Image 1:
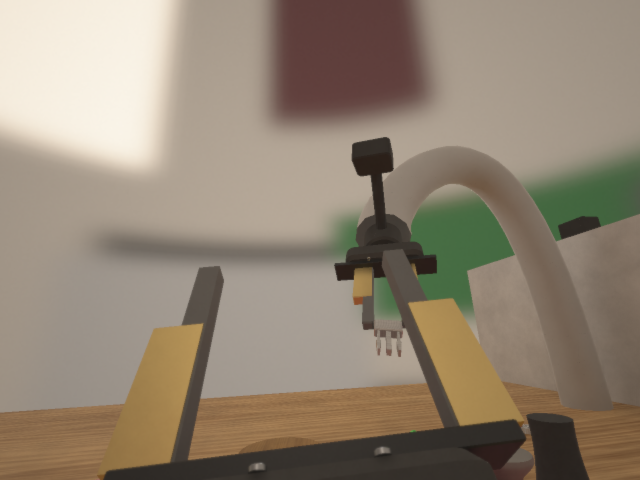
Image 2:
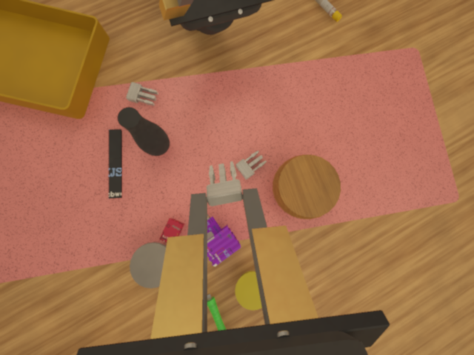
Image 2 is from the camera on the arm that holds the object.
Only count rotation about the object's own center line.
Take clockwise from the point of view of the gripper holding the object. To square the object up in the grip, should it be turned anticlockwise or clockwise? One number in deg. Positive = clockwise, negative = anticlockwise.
8
